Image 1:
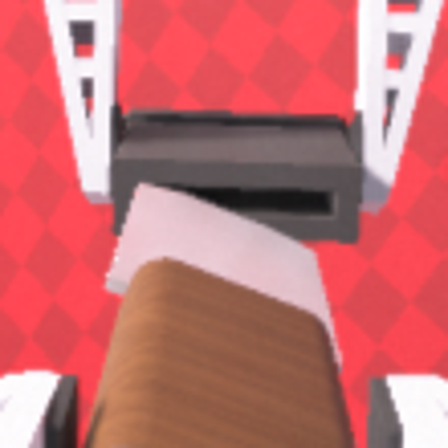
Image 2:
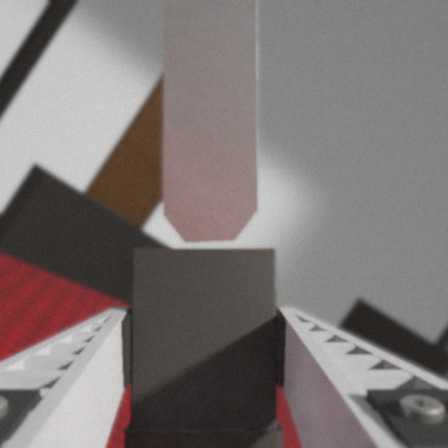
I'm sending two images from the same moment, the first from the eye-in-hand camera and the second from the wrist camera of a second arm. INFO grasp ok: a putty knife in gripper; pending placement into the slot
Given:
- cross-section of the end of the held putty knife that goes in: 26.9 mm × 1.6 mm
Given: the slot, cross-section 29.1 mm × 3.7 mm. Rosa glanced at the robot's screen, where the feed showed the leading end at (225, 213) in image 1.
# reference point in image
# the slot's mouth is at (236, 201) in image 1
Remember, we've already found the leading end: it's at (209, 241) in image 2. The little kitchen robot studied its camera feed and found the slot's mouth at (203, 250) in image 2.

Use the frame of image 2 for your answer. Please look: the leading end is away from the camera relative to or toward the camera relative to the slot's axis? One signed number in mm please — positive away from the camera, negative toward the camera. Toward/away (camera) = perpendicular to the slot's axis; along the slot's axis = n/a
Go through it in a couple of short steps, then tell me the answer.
Leading end at (209, 241), slot at (203, 250)
Gap along the axis ≈ 2.7 mm
Pushed straight in, it lands at (209, 251)
Its miss has a component of 0.6 px away from the camera
Scale that way ≈ 0.44 px/mm
Offset = 0.6 / 0.44 = 1.4 mm
So: +1.4
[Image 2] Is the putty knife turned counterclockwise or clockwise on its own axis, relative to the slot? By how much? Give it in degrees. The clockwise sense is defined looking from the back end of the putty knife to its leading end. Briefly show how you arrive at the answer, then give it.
Across its leading end, its midline runs from (185, 242) to (234, 240)
Matched to the slot, that would run from (183, 241) to (235, 241)
So it's rolled about 20° clockwise
So: 20 degrees clockwise
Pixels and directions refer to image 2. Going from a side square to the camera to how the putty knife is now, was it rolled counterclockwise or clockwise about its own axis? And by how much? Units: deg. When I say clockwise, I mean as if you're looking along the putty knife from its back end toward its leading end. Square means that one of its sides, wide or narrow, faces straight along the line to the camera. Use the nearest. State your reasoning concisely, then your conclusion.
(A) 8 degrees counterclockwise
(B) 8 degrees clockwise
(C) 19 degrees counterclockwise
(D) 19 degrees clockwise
Across its leading end, its midline runs from (185, 242) to (234, 240)
Square to the camera, that would run from (183, 241) to (235, 241)
So it's rolled about 19° clockwise
So: D
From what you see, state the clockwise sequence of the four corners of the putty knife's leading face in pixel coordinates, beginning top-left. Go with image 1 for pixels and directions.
(181, 193), (270, 228), (268, 233), (179, 198)
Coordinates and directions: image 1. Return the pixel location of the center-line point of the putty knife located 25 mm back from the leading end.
(224, 244)
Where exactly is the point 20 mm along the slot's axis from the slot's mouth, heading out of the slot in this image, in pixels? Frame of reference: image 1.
(237, 223)
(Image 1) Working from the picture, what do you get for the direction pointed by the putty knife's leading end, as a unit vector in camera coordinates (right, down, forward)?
[0.00, -0.20, 0.98]
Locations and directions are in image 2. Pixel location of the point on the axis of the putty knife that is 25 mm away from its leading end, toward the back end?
(209, 150)
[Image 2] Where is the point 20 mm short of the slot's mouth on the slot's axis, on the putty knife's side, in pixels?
(203, 177)
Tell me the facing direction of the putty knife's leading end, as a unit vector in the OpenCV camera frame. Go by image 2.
[0.00, 1.00, -0.06]
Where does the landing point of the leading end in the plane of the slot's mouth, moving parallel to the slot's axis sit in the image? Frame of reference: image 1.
(225, 210)
